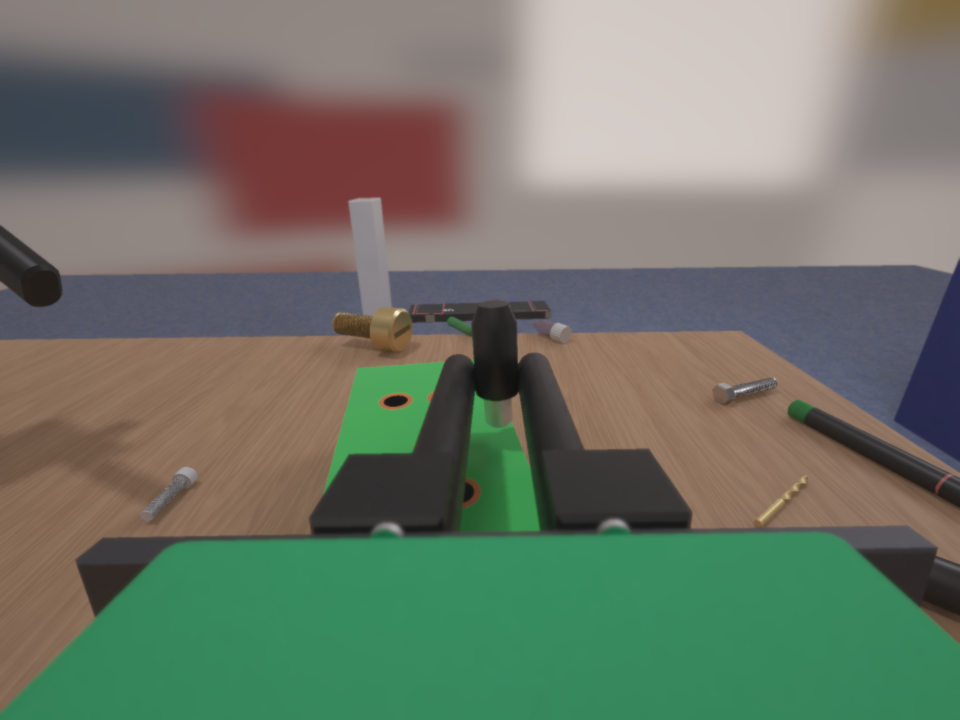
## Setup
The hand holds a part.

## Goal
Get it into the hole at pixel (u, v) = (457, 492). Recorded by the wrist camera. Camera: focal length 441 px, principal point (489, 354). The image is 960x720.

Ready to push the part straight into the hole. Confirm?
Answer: Not yet. Swing the part's back end 2° right and 2° to the near side, pivoting on its bottom. Shift the part 15.6 mm left and 31.3 mm to the near side. Then push it straight in.

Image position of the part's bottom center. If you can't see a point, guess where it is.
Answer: (498, 423)

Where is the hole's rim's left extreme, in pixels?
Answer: (440, 492)

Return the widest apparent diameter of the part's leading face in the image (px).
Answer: 19

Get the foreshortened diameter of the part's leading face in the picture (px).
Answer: 10

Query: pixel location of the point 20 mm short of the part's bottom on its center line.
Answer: (496, 376)

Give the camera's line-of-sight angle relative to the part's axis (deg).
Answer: 60

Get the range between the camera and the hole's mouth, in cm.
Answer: 15.6 cm

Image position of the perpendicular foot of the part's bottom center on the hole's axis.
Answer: (456, 475)

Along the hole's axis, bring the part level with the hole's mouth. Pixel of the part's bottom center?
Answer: (498, 438)
